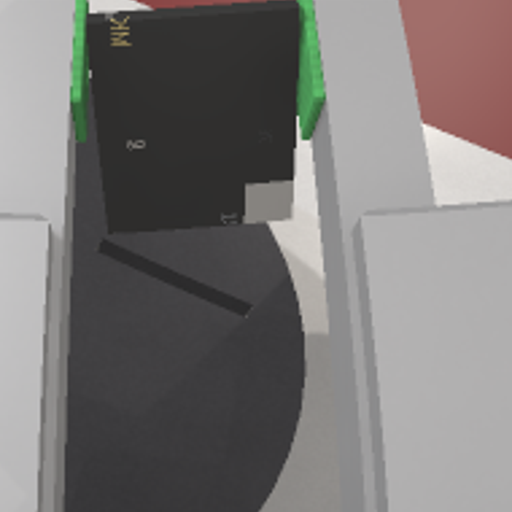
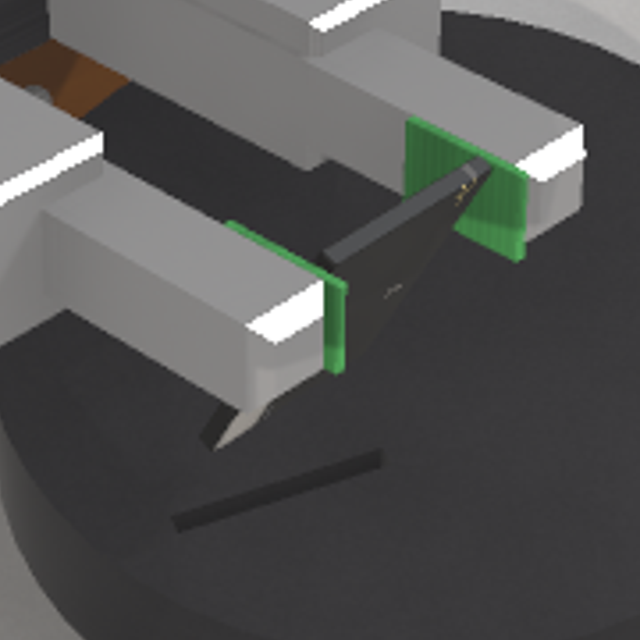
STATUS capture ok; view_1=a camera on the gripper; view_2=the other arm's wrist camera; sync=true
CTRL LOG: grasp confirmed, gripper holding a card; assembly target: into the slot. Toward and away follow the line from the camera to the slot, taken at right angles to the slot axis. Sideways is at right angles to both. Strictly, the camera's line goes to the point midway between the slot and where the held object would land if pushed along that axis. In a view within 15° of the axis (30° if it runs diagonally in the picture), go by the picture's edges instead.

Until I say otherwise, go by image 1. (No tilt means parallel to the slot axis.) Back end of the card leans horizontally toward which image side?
Left
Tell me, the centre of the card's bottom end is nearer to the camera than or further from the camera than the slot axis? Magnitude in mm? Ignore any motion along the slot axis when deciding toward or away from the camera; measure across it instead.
further, 0.1 mm
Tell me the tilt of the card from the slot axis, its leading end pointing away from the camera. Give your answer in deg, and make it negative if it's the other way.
-11
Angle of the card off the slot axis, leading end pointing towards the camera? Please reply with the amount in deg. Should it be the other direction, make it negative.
11
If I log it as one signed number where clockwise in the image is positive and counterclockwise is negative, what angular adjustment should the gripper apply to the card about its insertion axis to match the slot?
24°
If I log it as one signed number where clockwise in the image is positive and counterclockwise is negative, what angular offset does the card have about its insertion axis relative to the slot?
-24°
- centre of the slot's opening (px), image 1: (173, 278)
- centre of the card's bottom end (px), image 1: (200, 223)
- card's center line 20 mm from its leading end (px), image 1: (195, 98)
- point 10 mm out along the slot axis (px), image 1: (189, 246)
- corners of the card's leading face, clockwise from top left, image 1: (108, 224), (289, 210), (292, 220), (108, 235)
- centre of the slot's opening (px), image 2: (281, 490)
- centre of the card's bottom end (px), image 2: (282, 395)
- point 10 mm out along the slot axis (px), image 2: (282, 431)
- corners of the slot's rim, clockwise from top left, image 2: (169, 516), (382, 447), (391, 464), (178, 533)
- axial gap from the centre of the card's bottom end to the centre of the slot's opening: 16.1 mm
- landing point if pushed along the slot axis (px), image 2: (281, 491)
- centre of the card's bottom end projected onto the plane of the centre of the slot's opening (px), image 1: (174, 278)
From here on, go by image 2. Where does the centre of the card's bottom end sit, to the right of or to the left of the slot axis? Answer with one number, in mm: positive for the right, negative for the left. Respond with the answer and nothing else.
0.0
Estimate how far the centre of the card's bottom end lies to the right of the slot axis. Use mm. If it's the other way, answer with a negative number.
0.0
